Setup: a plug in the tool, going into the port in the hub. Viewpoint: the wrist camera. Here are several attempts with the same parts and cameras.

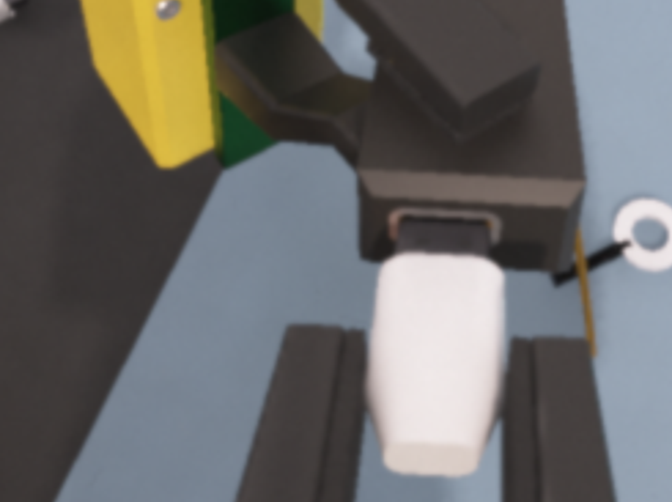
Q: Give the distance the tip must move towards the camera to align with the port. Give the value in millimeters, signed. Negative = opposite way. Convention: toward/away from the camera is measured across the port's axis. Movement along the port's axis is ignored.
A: 0
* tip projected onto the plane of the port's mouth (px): [444, 228]

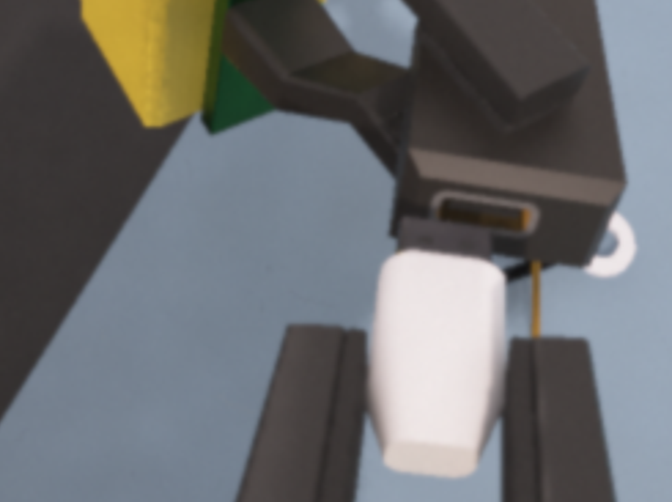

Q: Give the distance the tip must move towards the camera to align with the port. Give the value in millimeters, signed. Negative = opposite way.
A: -1
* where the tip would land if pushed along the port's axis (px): [445, 210]

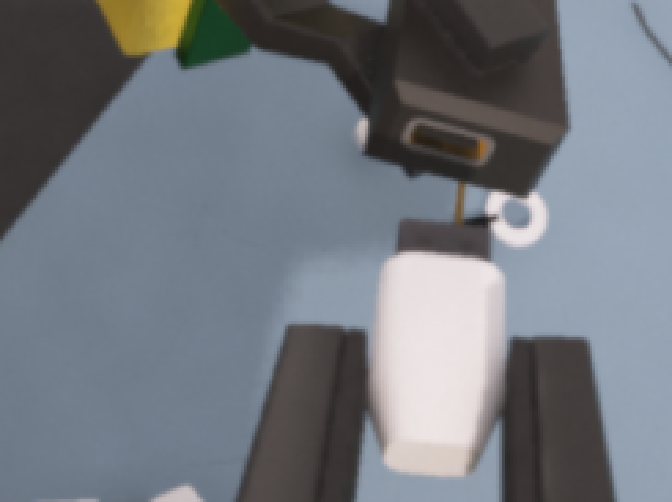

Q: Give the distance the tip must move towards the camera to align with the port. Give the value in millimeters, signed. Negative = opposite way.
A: -8
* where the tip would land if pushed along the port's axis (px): [452, 103]

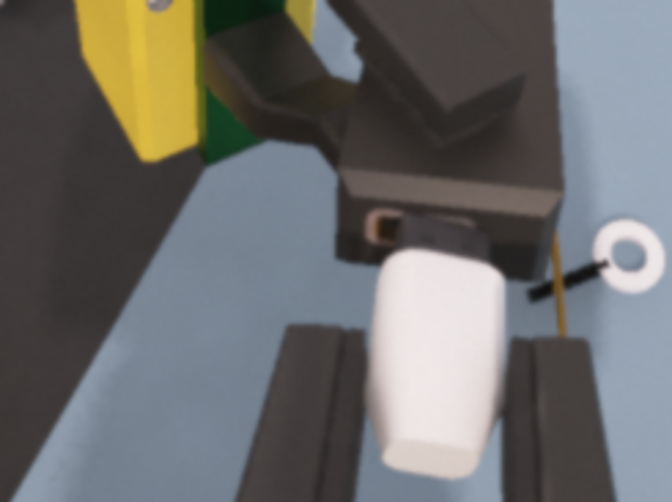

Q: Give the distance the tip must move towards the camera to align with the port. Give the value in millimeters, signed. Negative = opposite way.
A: -1
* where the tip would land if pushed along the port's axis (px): [444, 228]

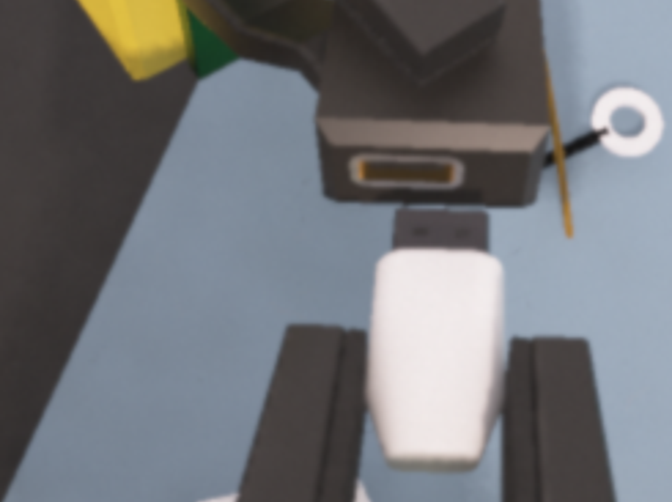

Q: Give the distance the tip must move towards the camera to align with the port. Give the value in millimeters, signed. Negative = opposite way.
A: 3
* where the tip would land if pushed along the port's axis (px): [442, 187]

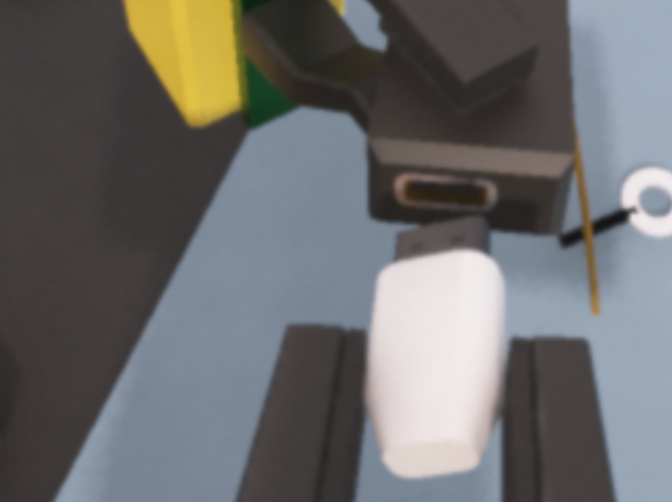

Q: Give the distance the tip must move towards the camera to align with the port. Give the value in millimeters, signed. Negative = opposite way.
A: -5
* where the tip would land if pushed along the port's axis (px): [450, 170]

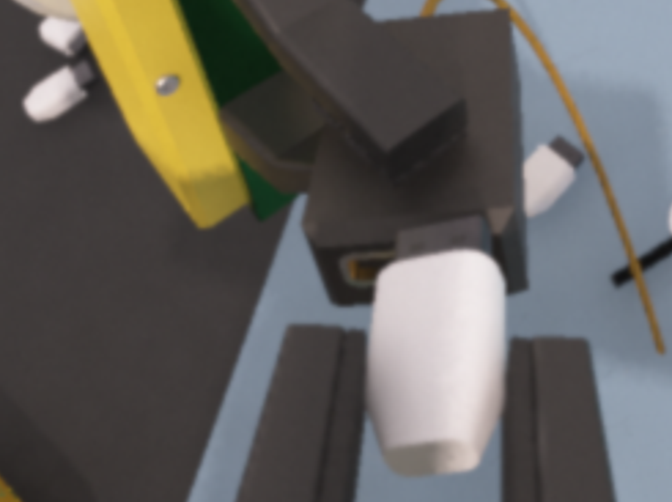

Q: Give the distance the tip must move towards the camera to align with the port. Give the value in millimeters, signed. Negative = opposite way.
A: -11
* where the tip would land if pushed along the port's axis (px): [444, 220]

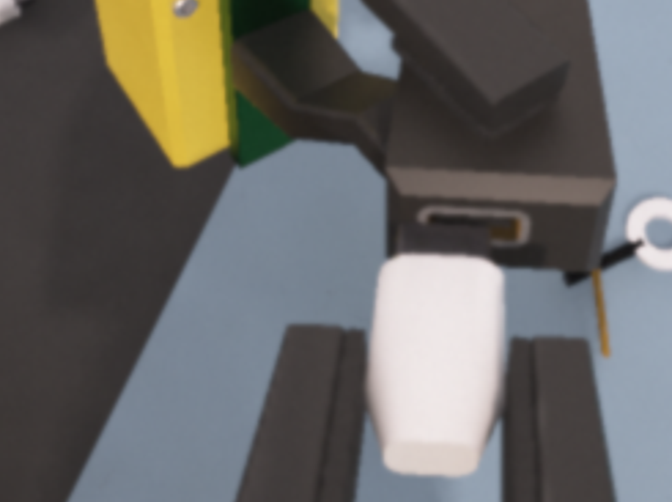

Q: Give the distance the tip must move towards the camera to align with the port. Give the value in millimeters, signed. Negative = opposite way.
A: 1
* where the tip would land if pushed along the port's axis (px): [444, 233]
